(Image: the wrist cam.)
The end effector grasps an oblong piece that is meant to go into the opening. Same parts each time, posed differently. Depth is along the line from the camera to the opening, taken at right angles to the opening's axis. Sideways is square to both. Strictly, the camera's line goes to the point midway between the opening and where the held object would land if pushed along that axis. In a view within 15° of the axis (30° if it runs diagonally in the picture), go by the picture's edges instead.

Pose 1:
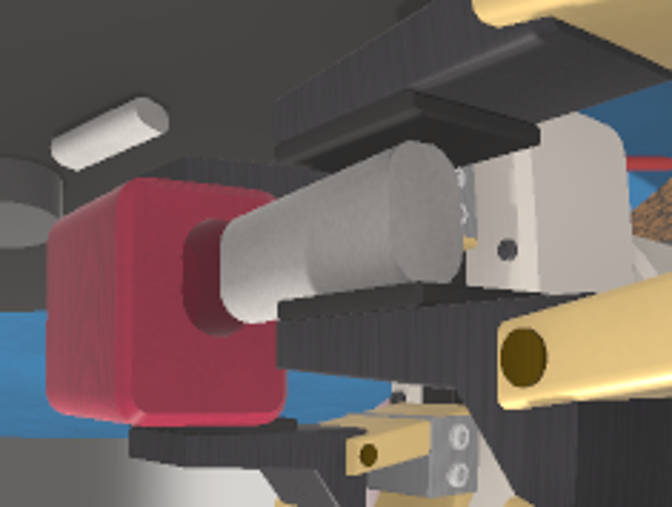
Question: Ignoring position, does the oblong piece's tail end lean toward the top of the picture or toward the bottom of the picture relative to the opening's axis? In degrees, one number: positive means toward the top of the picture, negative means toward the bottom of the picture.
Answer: +3
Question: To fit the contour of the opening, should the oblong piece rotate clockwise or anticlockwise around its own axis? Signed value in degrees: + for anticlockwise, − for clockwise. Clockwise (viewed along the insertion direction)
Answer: +2
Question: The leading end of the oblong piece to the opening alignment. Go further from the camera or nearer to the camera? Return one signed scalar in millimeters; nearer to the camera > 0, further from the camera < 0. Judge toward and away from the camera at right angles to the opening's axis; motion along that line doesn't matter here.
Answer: +1.8
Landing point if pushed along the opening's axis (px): (228, 273)

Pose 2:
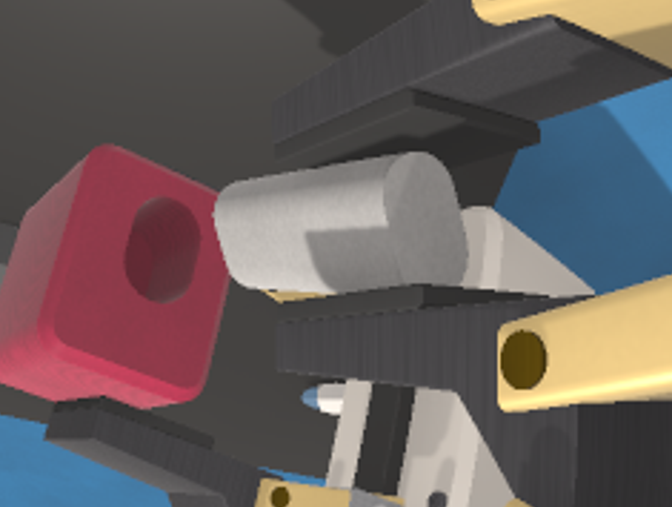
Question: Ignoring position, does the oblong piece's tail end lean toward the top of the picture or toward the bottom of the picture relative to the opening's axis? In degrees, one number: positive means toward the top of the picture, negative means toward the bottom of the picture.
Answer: -10
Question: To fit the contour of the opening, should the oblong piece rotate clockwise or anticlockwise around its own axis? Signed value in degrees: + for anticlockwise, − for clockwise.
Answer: -40
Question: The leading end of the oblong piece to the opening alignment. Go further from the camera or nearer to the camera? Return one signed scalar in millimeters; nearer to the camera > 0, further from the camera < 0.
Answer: +4.4
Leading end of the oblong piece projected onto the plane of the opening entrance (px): (195, 261)
